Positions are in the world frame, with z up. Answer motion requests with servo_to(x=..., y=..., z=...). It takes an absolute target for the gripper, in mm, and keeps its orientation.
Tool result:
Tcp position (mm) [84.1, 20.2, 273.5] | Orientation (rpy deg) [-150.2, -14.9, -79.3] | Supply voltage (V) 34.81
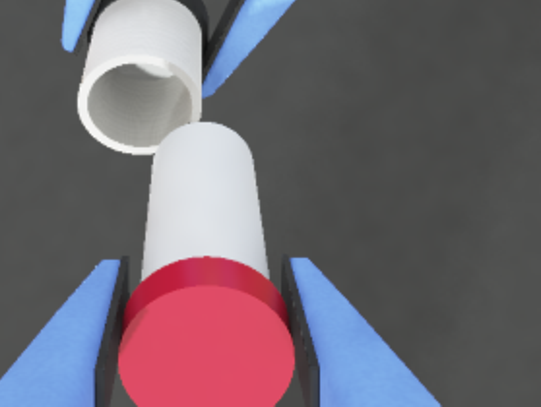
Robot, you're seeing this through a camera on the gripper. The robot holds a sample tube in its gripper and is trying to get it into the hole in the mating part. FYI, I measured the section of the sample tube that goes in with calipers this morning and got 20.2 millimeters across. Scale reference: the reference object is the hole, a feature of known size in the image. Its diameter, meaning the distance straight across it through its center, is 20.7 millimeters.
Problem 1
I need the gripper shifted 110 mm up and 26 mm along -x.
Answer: servo_to(x=58.1, y=20.2, z=383.5)
